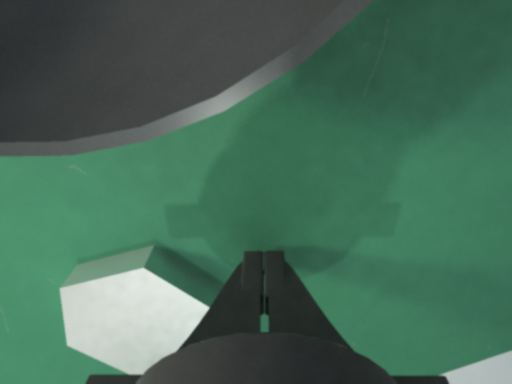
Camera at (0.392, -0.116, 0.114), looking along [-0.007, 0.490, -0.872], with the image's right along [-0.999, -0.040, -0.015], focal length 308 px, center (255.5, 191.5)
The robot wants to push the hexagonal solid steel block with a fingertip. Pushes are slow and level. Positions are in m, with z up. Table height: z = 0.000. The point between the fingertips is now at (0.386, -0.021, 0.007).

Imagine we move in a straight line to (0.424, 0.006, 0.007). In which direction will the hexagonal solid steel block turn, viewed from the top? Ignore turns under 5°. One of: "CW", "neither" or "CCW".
neither

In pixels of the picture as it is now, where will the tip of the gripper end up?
(185, 298)

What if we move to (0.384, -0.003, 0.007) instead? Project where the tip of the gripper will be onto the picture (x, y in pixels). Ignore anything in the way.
(266, 287)
